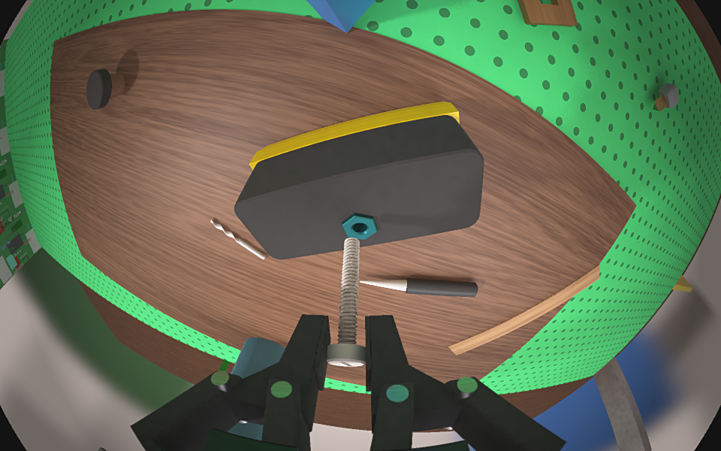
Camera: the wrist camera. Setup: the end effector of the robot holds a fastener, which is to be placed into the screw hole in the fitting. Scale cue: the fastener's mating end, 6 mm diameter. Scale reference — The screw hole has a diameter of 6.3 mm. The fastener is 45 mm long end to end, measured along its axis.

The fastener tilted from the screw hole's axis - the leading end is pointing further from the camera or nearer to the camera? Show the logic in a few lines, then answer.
If it were straight, the fastener would be seen about 51° from end-on
It's seen about 53° from end-on
Its back end leans 53 - 51 = 2° further from the camera, so its leading end points nearer to the camera
=> nearer
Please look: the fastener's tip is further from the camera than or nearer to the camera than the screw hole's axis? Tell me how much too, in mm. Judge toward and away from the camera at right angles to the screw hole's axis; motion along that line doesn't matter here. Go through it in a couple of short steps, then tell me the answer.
Leading end at (352, 241), screw hole at (359, 229)
Gap along the axis ≈ 11.1 mm
Pushed straight in, it lands at (352, 220)
Its miss has a component of 8.2 px nearer to the camera
Scale that way ≈ 1.66 px/mm
Offset = 8.2 / 1.66 = 4.9 mm
=> nearer, 4.9 mm
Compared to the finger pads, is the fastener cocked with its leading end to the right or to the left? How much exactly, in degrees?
right, 1 deg
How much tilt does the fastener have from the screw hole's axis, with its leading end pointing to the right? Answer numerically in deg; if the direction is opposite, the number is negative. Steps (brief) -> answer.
Leading end at (352, 241)
30 mm back along its center line: (348, 318)
If it were straight, that would be at (350, 316)
The difference has a component of 2.3 px to the left
At about 3.23 px/mm, that's 2.3 / 3.23 = 0.7 mm
Its back end leans asin(0.7 / 30) = 1° that way, so its leading end points to the right
=> 1
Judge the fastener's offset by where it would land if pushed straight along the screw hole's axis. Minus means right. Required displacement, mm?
-2.9 mm
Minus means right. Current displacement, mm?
2.9 mm
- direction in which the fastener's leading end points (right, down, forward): [0.02, -0.76, 0.65]
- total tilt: 3 deg
